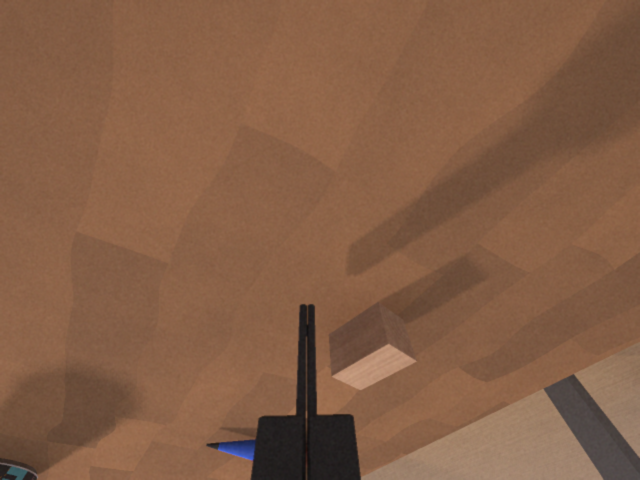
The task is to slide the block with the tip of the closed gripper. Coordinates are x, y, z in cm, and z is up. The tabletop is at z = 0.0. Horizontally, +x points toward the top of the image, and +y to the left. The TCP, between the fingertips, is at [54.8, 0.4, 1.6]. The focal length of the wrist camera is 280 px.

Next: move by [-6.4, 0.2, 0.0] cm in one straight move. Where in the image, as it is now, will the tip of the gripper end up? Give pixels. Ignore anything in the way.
[307, 386]

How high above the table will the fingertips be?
1.6 cm

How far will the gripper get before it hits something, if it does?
All the way
